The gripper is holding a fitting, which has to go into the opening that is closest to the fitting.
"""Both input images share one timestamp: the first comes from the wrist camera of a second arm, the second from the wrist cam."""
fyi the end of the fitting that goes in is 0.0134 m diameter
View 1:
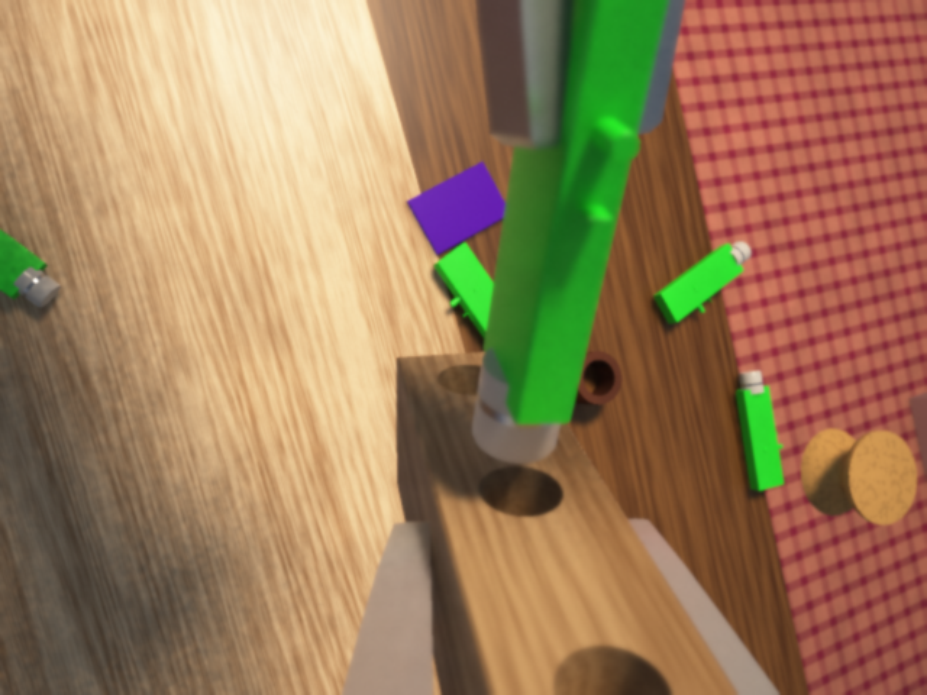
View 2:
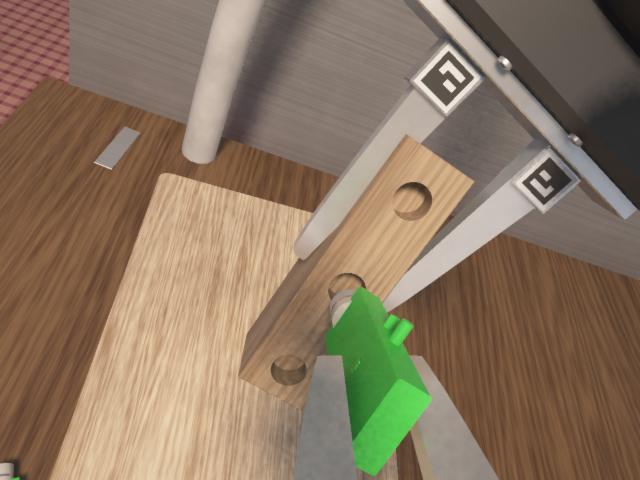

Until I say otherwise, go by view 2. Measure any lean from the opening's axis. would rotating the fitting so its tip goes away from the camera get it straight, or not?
no
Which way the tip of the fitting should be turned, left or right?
It should be turned to the right.
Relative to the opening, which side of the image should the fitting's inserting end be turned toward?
Right
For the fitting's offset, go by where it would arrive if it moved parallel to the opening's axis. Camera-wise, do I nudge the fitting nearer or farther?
nearer
